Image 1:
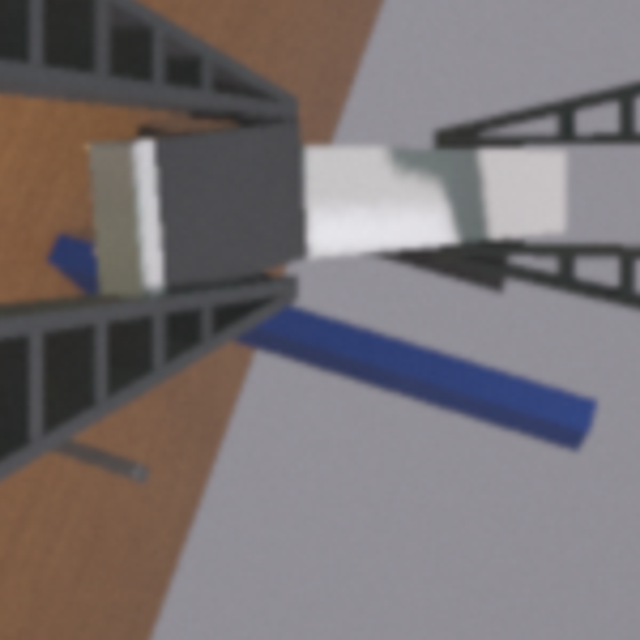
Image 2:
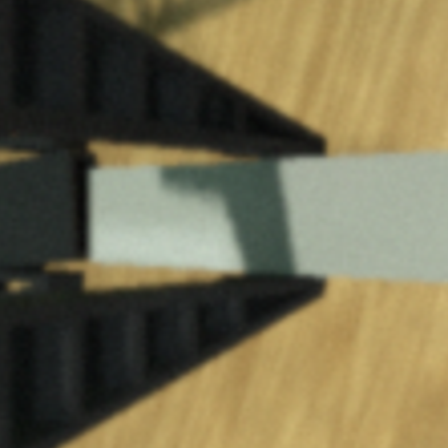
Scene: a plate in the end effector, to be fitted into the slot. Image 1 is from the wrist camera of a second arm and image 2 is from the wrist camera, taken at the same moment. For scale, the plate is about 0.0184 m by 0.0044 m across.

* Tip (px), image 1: (296, 202)
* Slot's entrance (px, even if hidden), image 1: (284, 189)
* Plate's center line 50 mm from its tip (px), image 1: (454, 195)
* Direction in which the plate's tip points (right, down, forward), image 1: [-0.60, 0.02, -0.80]
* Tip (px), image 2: (99, 215)
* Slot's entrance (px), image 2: (86, 204)
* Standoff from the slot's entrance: 4 mm
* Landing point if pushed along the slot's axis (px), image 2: (87, 217)
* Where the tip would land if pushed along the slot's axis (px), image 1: (285, 204)
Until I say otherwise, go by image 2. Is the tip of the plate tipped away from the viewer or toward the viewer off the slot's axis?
Away
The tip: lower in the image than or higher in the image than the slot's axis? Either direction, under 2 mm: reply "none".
Lower
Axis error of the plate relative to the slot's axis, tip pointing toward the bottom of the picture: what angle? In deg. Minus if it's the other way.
-4
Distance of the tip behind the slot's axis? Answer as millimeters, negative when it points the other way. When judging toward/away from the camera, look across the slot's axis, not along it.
0
